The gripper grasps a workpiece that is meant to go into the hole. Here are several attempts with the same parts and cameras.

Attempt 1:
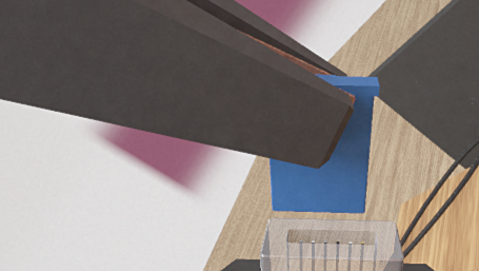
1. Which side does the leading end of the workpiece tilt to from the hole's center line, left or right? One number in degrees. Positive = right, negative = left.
-0.1

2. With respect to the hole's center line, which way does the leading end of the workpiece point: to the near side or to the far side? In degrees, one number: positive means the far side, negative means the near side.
2.9
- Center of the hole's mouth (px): (332,236)

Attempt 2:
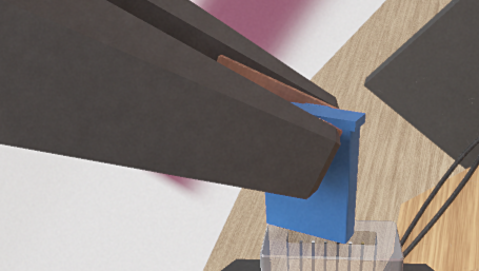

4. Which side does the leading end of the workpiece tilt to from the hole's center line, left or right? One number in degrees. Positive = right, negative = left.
0.0

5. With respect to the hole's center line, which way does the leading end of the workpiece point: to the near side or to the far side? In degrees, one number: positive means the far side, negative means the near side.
0.0
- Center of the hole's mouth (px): (332,236)

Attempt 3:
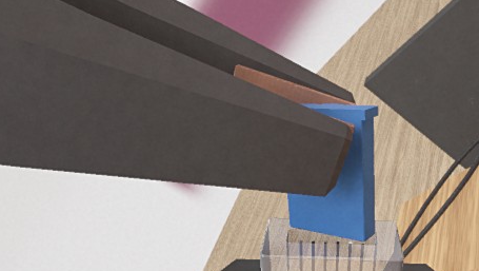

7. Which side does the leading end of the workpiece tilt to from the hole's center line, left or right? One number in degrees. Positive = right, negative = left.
4.2

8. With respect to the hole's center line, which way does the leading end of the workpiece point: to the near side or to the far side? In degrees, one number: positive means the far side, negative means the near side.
-9.2
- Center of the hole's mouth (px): (332,236)

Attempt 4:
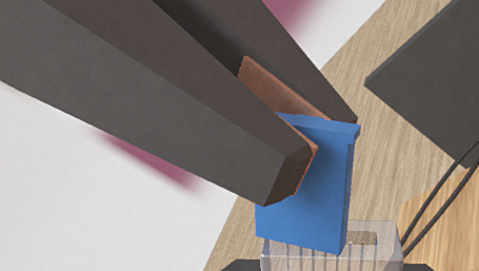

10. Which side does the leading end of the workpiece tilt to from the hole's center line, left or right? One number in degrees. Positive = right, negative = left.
-1.9

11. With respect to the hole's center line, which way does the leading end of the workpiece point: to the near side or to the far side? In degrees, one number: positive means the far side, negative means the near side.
0.6
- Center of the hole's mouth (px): (332,236)

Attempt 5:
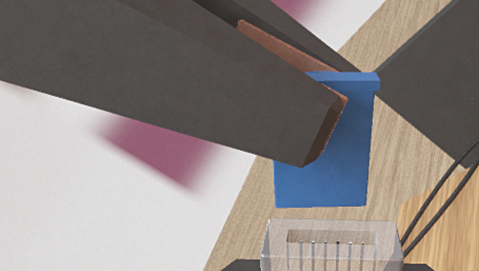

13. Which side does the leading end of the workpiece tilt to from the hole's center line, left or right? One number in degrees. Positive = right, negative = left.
0.1

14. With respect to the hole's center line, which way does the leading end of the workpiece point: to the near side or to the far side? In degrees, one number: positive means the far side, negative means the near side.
2.4
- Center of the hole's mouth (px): (332,236)

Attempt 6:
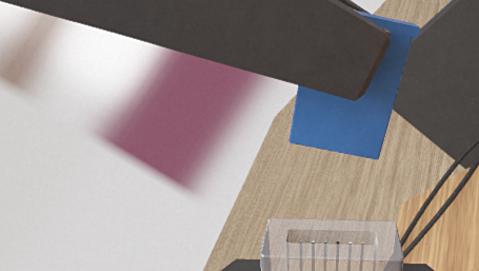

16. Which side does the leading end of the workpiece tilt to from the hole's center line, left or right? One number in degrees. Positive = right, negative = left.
-10.2

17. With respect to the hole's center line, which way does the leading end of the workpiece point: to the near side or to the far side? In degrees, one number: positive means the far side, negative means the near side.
-1.0
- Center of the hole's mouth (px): (332,236)
